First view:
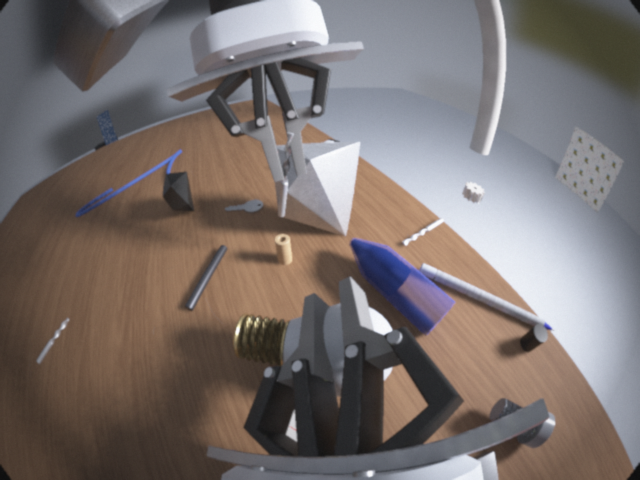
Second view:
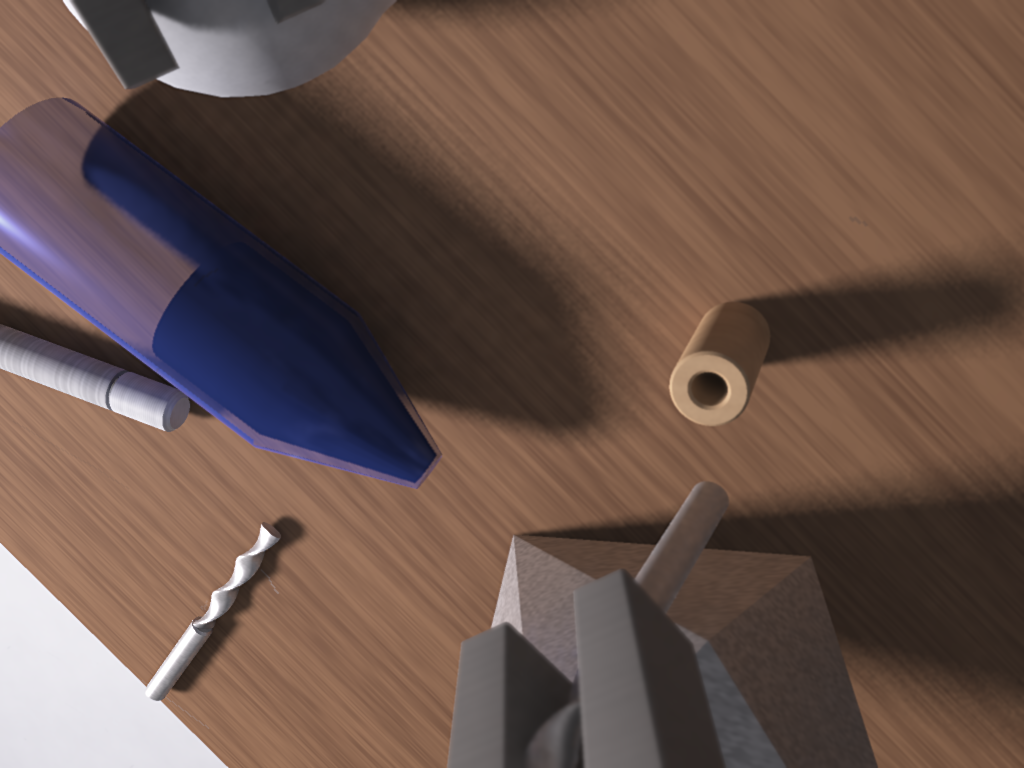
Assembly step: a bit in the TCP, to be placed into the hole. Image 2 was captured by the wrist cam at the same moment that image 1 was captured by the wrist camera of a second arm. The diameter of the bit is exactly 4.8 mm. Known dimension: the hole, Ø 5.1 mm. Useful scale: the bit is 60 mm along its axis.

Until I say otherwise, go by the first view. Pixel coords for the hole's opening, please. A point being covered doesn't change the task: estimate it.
[282, 239]

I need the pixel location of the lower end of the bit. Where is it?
[281, 215]

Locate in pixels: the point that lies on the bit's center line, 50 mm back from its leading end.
[288, 149]

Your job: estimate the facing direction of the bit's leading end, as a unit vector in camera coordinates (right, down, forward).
[-0.17, 0.74, 0.66]

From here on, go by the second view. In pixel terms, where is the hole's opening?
[708, 390]

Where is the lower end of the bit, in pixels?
[711, 495]

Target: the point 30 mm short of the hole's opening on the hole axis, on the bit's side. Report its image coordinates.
[663, 488]

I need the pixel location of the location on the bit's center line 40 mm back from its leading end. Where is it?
[583, 705]

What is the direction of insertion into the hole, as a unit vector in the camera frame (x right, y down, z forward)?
[0.33, -0.37, 0.87]

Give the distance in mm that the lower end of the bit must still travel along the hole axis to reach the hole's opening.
15 mm

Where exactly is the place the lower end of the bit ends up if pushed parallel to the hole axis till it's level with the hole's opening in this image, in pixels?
[729, 447]

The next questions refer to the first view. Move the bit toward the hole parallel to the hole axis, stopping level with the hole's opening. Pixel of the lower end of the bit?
[283, 230]

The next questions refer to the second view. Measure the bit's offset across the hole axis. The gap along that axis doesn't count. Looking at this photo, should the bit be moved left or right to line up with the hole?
It should be moved left.

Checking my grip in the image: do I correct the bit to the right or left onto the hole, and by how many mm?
Left, 6 mm

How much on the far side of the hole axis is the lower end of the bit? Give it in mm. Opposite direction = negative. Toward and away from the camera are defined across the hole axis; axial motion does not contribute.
7

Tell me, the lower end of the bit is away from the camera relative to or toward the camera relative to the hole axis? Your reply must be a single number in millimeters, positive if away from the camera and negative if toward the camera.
7

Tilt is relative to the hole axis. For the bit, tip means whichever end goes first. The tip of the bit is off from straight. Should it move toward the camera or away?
away

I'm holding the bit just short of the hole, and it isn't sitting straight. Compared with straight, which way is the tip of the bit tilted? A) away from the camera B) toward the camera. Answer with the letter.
B

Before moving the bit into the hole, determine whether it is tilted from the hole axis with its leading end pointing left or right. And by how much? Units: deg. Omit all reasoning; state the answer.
Right, 6 degrees

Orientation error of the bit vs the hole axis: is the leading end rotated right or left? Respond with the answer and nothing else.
Right
